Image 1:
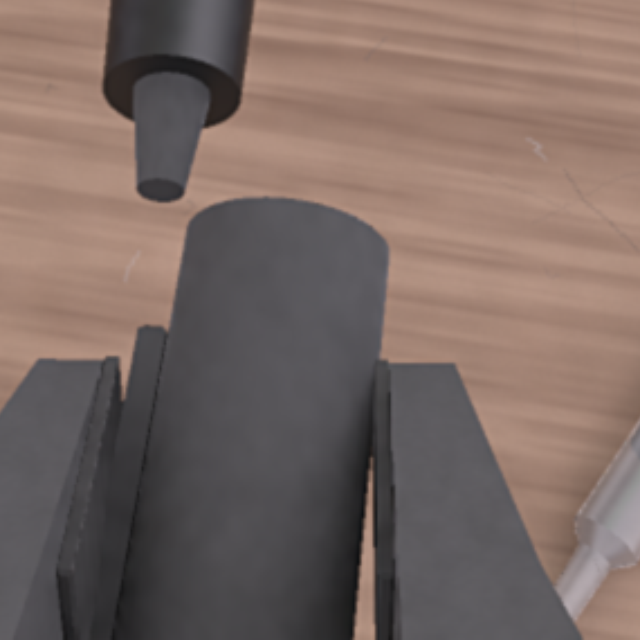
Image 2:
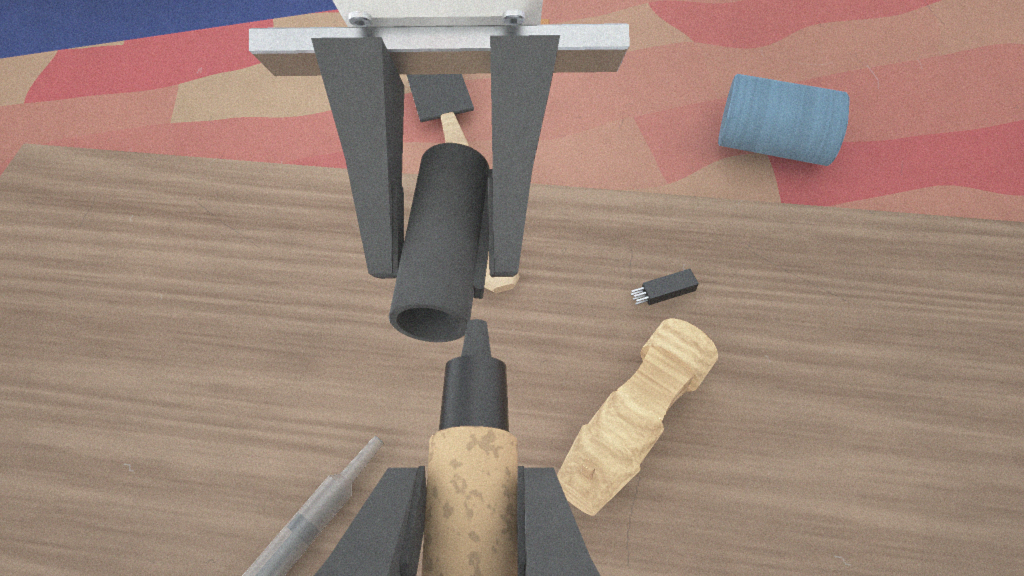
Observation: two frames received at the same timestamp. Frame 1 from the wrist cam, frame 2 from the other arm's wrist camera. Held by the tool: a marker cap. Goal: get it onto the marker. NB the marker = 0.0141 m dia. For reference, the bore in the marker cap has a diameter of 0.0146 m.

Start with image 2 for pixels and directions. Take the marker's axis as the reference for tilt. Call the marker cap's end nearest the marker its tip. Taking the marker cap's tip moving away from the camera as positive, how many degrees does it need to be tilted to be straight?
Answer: 3°
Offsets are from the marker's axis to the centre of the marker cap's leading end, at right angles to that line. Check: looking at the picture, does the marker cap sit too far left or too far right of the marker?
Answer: Too far left
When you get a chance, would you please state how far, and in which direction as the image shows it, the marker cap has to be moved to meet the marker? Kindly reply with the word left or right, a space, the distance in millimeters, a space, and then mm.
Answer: right 10.6 mm
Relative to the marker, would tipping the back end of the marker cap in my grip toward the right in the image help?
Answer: No
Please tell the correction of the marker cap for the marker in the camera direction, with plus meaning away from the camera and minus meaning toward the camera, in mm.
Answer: -5.9 mm
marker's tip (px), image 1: (160, 190)
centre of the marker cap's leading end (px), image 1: (288, 240)
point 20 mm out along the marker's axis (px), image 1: (134, 414)
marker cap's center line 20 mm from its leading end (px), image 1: (257, 469)
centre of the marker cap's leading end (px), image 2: (428, 324)
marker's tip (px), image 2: (477, 323)
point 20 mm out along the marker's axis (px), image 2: (479, 244)
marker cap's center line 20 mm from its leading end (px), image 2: (441, 251)
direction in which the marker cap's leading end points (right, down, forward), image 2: [-0.08, 0.84, -0.53]
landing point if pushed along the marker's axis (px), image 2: (428, 332)
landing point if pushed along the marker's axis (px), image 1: (289, 220)
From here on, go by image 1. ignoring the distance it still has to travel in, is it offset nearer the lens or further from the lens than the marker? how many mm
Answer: further from the lens, 3.6 mm
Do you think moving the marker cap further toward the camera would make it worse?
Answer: No
